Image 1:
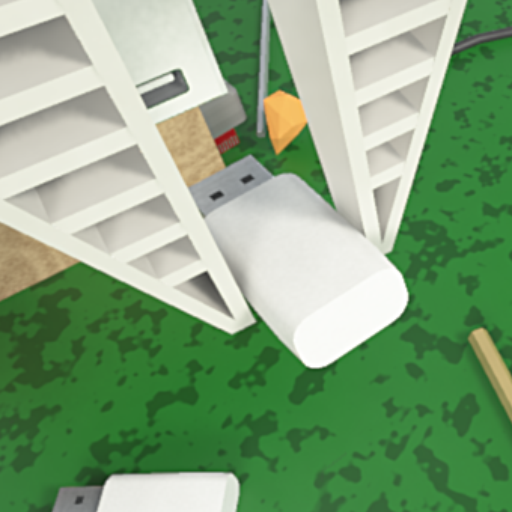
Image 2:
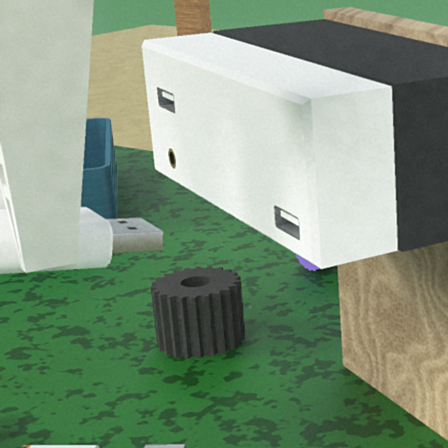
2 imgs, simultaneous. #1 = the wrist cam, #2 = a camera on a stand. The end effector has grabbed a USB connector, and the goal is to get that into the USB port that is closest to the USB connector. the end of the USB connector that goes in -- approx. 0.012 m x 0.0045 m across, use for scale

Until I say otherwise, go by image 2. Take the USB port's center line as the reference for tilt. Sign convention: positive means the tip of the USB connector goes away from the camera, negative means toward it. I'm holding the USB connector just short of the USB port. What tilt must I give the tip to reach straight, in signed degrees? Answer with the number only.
-6

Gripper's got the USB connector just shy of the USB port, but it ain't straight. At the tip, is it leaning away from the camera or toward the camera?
Away

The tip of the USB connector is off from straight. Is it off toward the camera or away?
away

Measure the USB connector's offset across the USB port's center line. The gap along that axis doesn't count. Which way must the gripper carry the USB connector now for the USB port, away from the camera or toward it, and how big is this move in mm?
Away from the camera, 1 mm.

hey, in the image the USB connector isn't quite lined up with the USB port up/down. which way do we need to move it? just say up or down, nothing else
down

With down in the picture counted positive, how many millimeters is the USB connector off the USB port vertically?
-4 mm

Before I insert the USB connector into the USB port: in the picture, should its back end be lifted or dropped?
Dropped
